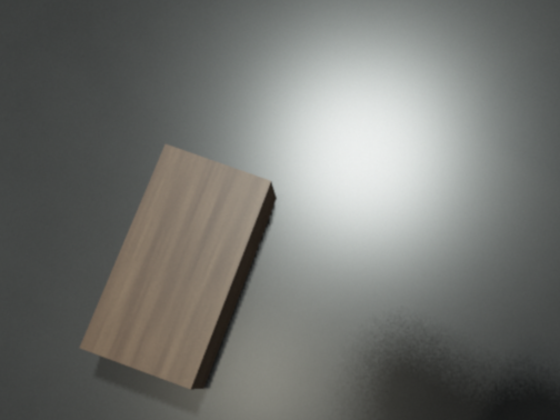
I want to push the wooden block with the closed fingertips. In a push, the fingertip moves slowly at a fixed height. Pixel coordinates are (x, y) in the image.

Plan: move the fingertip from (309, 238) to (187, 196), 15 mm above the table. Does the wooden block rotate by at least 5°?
Yes
